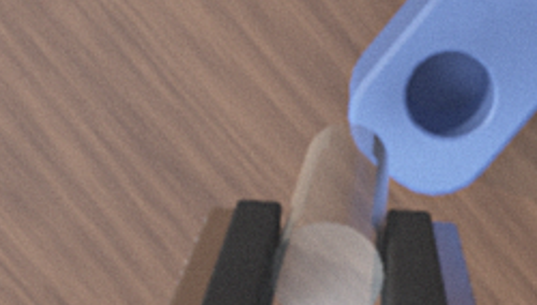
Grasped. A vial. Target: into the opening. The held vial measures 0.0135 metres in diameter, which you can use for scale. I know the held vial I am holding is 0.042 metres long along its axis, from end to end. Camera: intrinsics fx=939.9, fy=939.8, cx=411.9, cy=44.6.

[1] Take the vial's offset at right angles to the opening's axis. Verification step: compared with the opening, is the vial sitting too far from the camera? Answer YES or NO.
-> YES

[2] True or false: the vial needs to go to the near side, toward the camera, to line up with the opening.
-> True

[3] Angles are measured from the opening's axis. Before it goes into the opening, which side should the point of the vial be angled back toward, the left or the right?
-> It should be angled back toward the left.

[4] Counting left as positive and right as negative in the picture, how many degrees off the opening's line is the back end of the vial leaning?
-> 3°

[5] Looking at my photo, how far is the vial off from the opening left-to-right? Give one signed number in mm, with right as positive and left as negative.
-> -19 mm

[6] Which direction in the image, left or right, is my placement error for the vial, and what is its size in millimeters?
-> Left, 19 mm
